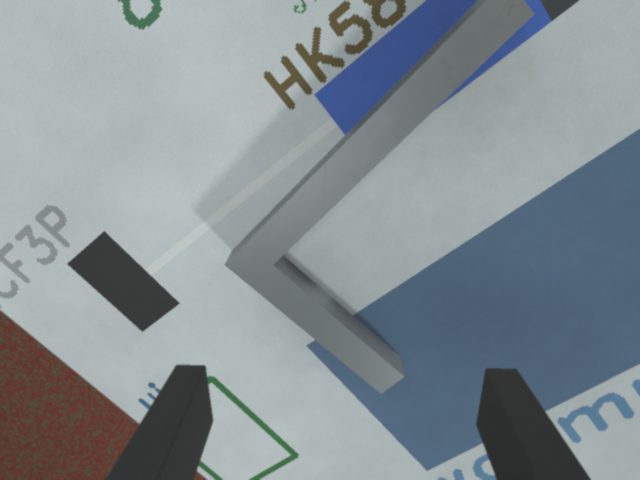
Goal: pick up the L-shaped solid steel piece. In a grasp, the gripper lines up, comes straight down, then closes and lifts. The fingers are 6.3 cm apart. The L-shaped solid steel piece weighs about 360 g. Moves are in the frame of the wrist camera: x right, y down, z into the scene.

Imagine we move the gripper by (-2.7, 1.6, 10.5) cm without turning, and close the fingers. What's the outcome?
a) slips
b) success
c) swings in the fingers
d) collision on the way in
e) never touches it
d

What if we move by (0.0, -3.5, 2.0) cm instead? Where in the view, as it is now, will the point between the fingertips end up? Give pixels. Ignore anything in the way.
(339, 245)

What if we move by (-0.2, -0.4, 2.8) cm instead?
(333, 350)

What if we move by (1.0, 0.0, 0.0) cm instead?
(384, 397)
